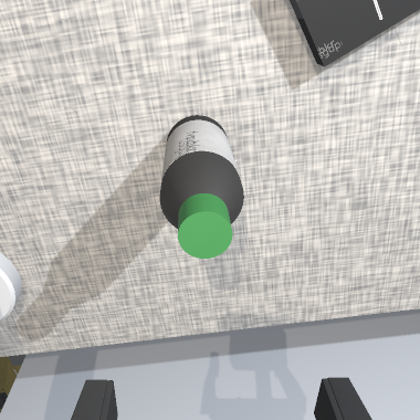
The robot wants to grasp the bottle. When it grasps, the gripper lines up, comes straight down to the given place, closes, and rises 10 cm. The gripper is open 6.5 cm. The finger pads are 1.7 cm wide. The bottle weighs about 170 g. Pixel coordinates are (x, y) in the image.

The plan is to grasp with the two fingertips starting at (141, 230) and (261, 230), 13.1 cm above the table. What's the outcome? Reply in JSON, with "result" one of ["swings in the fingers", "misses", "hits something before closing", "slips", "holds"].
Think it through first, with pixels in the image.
Way in: clear.
The fingers overlap it by 1.3 cm from their tips.
Width at the pads: 2.7 cm
Once gripped, the pads press on it head-on.
Weight: about 170 g
Center of mass: (199, 174), 0.4 cm horizontally from the middle of where it's gripped
The pads can hold that.
Answer: {"result": "holds"}
